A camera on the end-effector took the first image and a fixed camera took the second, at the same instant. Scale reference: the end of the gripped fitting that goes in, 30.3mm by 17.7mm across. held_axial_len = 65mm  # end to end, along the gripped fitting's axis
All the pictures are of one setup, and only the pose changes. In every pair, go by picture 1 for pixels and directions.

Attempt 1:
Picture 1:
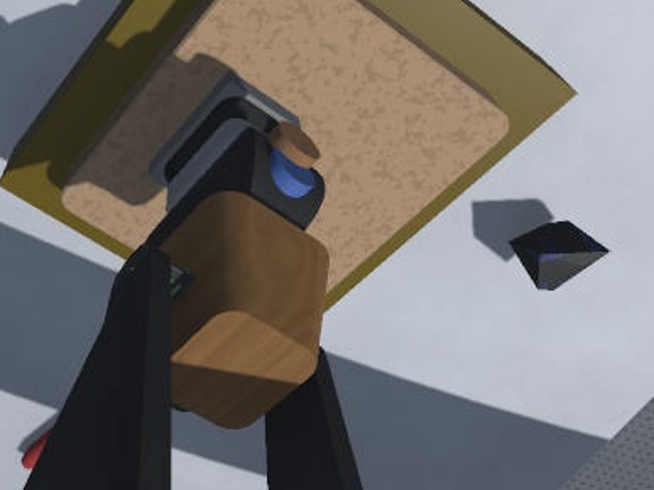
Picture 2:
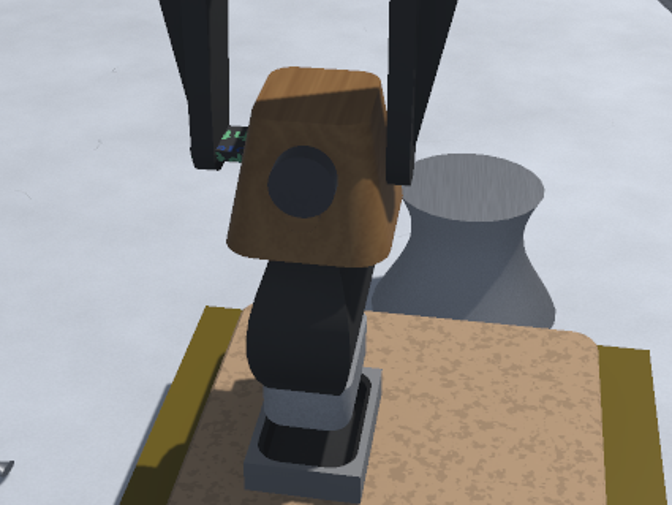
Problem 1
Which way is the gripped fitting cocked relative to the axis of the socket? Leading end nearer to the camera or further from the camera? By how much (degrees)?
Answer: 0 degrees

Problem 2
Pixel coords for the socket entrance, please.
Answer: (222, 153)

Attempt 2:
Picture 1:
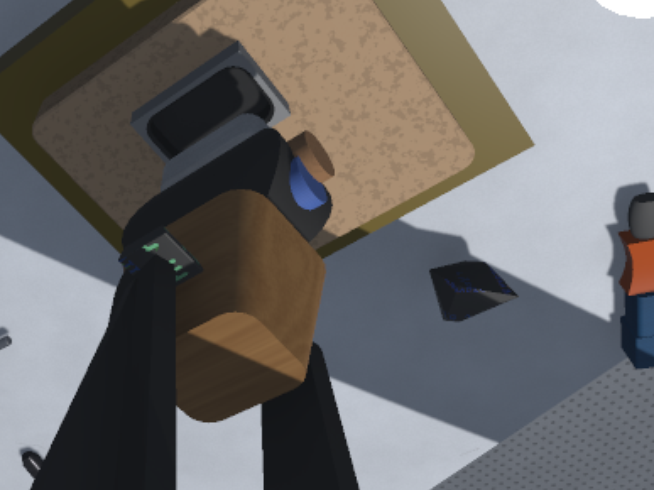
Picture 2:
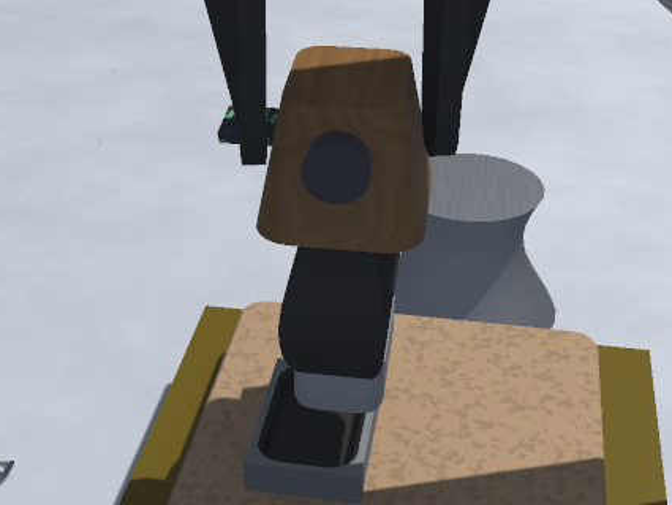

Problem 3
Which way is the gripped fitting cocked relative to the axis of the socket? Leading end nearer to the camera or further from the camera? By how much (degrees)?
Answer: 2 degrees nearer

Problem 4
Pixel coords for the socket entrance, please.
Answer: (209, 119)

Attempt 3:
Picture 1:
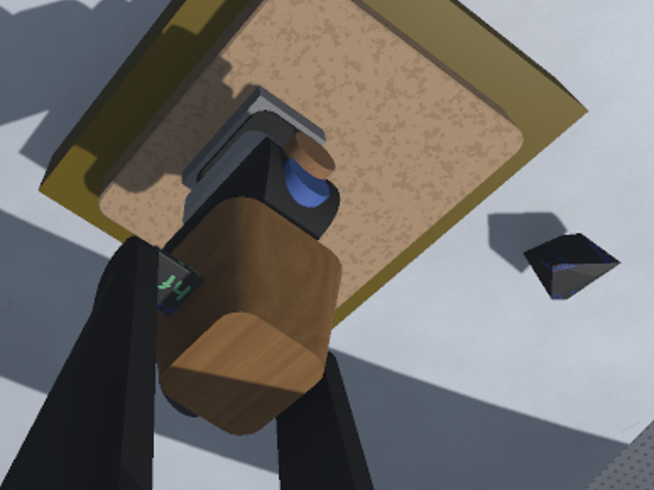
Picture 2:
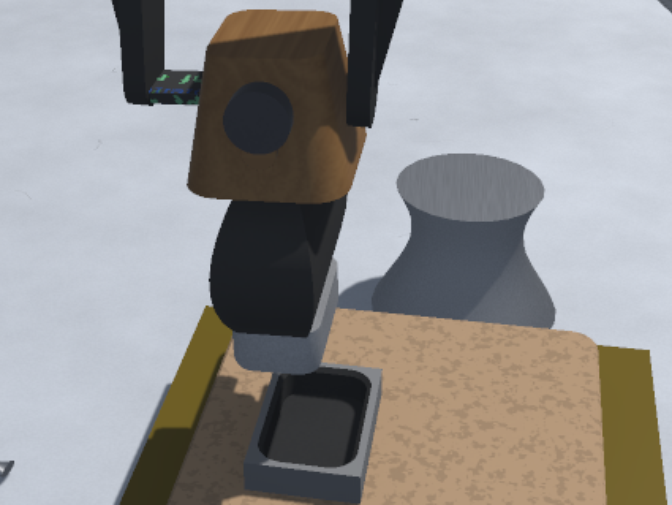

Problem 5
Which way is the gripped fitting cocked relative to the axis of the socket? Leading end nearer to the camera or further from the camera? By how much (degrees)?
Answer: 2 degrees further

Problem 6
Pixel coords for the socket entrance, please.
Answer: (252, 163)

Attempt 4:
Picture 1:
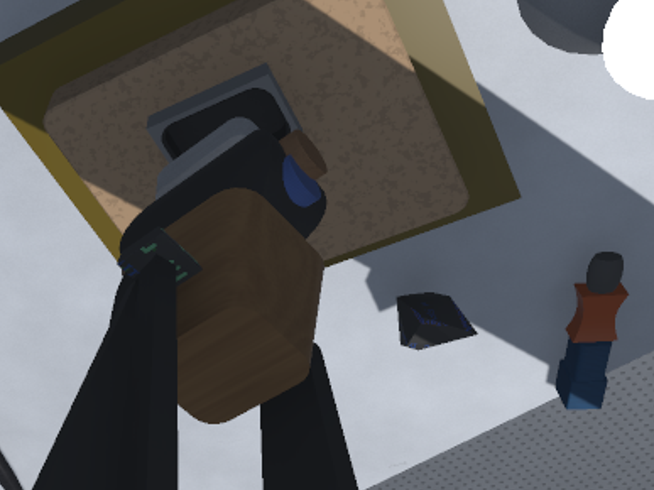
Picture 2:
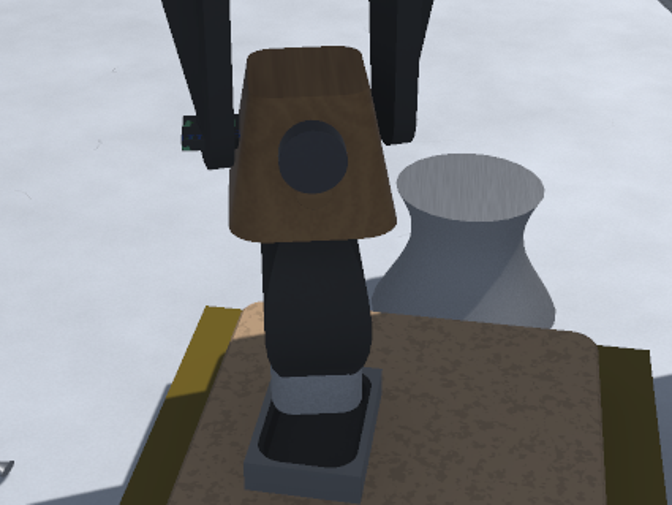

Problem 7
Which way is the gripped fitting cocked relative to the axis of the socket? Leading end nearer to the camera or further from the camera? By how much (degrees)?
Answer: 2 degrees further

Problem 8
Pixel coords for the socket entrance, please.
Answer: (225, 135)
